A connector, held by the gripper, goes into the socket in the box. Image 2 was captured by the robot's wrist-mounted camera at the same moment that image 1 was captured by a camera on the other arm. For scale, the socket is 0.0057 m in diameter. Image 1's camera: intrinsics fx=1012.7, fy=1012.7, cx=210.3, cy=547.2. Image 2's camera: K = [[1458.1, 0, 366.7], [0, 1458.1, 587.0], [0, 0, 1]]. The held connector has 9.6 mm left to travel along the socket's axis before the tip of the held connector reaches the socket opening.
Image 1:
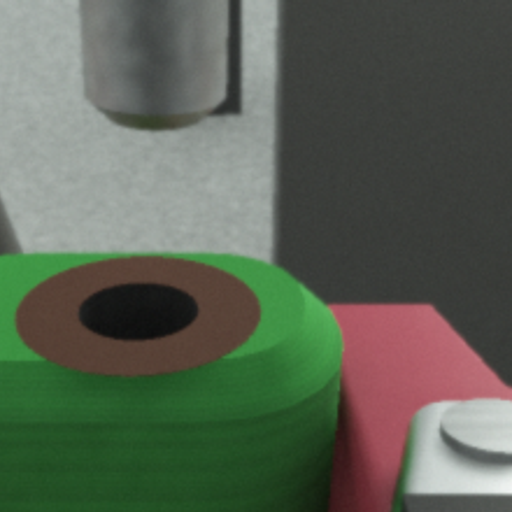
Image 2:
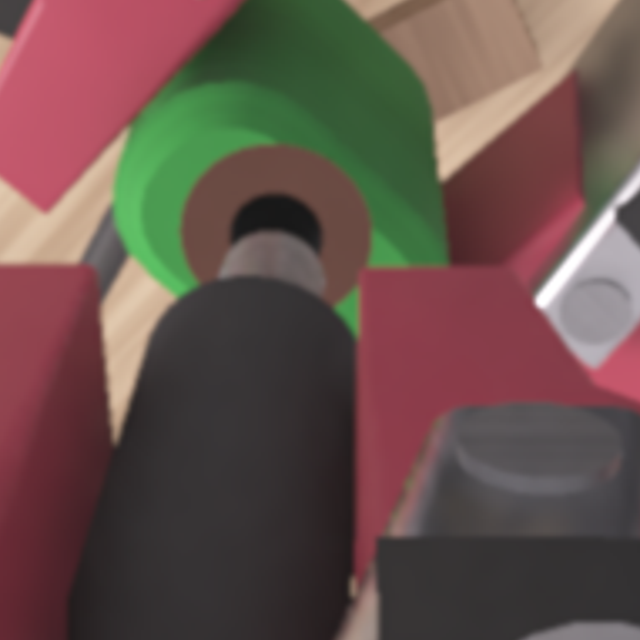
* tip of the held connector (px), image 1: (155, 115)
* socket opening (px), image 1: (138, 311)
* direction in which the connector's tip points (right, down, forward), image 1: [-0.02, 0.77, 0.64]
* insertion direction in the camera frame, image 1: [0.01, 0.75, 0.66]
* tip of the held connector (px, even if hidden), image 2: (274, 273)
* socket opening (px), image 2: (276, 237)
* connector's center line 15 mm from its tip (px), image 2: (246, 421)
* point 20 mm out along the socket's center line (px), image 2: (257, 413)
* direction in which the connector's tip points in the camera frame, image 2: [0.03, -0.62, 0.78]
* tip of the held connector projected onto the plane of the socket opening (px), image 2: (282, 199)
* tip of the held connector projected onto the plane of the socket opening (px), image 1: (164, 332)
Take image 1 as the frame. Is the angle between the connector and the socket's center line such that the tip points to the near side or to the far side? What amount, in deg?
1 deg to the near side
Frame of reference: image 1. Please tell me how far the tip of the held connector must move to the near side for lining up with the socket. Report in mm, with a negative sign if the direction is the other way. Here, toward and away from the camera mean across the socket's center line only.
-2.1
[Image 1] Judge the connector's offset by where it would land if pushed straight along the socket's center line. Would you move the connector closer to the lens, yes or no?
No
